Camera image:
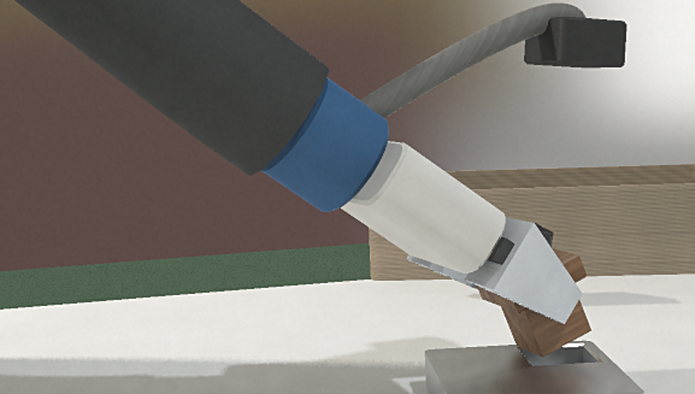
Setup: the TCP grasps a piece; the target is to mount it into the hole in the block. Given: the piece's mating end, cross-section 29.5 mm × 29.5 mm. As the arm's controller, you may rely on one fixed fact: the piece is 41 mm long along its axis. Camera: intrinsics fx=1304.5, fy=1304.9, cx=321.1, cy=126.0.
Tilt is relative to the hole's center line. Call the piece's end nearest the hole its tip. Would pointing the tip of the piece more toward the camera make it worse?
No
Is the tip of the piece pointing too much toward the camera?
No
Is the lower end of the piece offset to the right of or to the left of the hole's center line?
left
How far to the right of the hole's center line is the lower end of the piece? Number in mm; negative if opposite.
-2.3
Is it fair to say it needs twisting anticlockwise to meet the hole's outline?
No
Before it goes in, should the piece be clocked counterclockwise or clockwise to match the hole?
clockwise
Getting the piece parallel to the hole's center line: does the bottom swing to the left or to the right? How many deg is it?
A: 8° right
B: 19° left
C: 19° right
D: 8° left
B
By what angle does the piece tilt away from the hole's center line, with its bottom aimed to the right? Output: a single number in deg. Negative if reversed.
19
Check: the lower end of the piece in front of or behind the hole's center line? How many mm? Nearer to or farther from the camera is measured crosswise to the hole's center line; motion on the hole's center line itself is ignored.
Can't tell exactly from this view: probably between 2.0 mm behind and 12.0 mm behind. I'd look again from closer, or from another side.
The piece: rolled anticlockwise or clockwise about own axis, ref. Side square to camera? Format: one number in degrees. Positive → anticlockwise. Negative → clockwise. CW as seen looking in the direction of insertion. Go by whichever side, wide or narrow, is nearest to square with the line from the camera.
22
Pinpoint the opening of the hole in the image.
[558, 354]
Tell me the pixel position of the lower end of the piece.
[553, 338]
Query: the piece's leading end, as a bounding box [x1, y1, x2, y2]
[516, 320, 591, 357]
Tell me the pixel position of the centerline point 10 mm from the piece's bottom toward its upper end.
[546, 320]
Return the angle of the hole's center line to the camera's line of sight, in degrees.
74°
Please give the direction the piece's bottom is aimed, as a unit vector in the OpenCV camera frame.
[0.38, 0.91, 0.16]
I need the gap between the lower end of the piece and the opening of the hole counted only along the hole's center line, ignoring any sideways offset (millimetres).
7.4 mm
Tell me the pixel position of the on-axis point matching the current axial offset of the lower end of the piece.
[558, 340]
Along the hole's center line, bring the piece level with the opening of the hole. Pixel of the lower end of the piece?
[554, 352]
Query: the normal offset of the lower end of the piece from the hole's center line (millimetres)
4.2 mm
